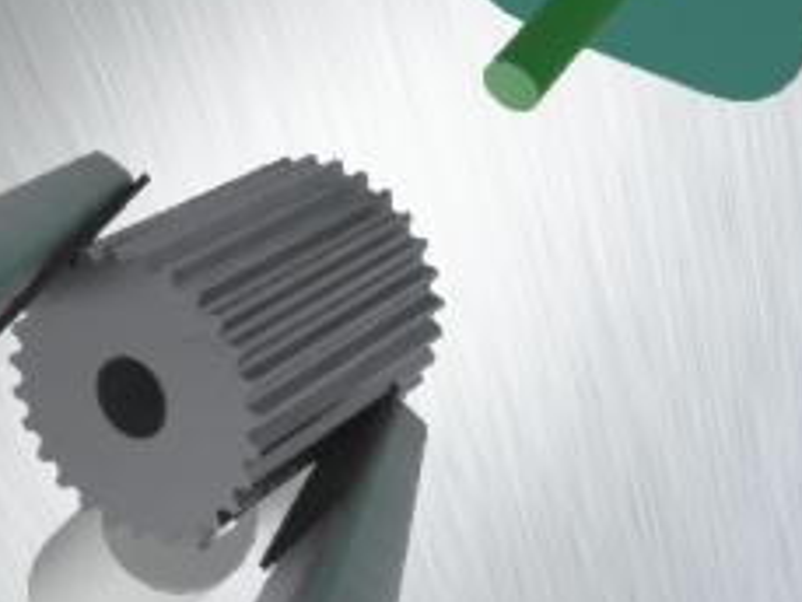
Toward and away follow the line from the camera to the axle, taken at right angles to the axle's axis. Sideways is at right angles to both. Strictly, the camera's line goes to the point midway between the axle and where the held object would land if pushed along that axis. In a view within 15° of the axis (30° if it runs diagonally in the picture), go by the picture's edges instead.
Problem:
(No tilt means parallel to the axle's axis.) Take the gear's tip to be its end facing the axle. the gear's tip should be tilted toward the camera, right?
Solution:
yes

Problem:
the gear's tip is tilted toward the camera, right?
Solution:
no

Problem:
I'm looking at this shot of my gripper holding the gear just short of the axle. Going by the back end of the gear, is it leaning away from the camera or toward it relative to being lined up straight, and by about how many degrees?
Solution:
Toward the camera, 17°

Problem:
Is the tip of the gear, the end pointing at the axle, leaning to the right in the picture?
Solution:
Yes

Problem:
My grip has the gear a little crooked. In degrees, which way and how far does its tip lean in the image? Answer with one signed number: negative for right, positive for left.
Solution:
-14°

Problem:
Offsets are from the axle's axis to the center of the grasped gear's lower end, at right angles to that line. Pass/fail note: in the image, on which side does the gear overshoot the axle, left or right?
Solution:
Left
